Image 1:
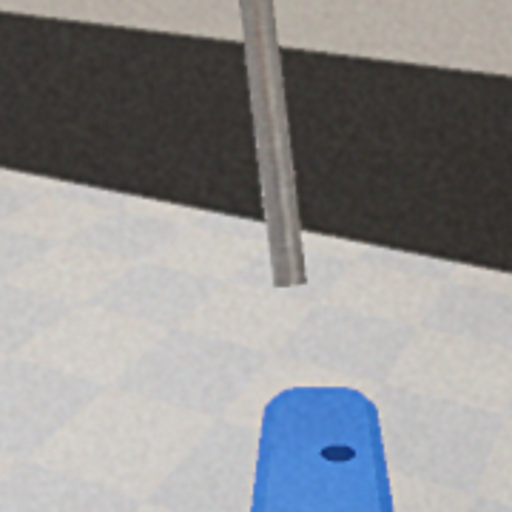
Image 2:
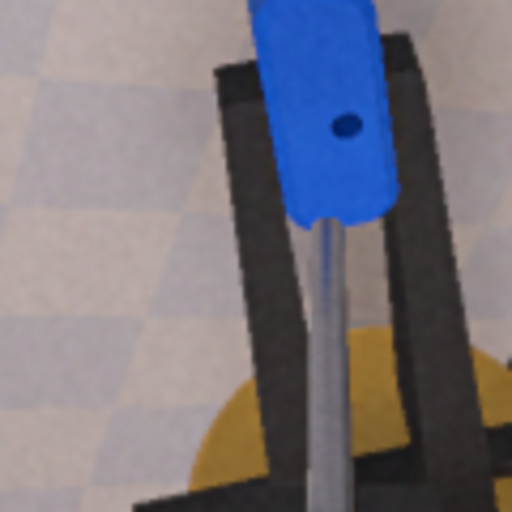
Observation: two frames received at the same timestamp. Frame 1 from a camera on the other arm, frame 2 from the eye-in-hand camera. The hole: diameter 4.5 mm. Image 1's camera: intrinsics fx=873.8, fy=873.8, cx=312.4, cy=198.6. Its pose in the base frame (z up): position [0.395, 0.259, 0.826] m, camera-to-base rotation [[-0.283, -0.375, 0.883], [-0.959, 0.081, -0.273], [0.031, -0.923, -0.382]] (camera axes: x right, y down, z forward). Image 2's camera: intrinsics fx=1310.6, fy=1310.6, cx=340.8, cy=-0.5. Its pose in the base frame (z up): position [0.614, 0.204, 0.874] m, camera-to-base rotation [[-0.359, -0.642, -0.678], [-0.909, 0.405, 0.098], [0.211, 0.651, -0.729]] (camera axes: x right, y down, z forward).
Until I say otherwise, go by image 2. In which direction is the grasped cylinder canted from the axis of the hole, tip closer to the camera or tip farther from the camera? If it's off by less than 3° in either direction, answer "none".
Farther
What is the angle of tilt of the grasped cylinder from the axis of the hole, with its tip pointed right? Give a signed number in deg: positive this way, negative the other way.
6
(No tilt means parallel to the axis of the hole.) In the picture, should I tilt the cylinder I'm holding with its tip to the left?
Yes
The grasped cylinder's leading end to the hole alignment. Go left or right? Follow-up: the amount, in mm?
Right, 6 mm
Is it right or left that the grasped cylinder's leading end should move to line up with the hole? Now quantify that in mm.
Right, 6 mm
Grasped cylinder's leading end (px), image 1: [290, 284]
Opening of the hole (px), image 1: [338, 453]
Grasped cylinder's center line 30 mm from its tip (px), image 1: [261, 43]
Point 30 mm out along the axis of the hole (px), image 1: [339, 223]
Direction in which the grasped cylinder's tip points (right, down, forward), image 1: [0.12, 0.99, 0.00]
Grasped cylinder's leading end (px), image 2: [327, 231]
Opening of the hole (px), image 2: [347, 126]
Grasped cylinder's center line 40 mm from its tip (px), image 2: [330, 449]
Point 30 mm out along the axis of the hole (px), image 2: [388, 275]
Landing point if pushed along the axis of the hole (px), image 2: [303, 126]
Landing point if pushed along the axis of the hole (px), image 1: [291, 447]
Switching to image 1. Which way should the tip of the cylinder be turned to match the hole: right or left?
Left
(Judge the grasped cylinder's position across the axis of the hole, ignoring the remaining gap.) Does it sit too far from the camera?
Yes.
